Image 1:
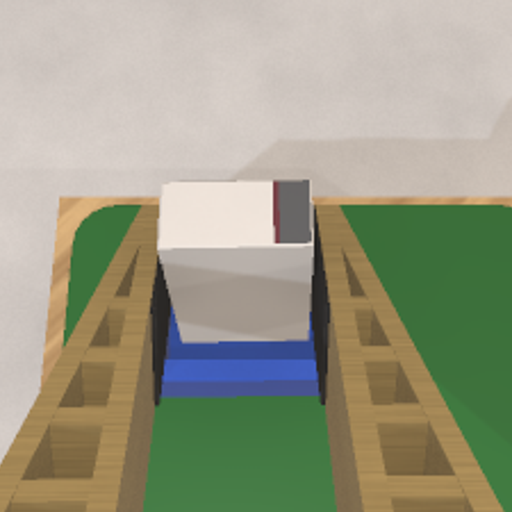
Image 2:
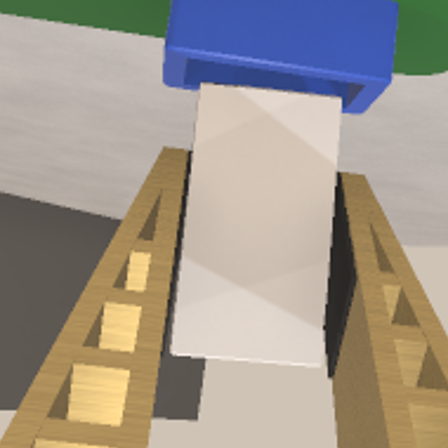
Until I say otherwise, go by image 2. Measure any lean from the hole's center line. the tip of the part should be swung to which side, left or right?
right
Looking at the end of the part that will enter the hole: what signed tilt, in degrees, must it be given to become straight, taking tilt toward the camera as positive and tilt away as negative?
-4°
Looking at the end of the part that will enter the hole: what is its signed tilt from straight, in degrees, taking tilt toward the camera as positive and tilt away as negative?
4°
